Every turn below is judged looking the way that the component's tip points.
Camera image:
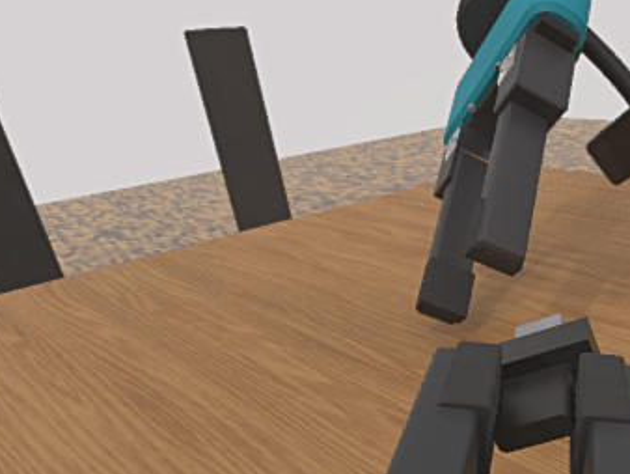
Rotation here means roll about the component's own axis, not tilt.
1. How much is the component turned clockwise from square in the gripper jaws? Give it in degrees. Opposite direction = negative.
-24

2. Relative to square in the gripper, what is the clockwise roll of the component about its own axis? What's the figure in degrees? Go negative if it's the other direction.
-24
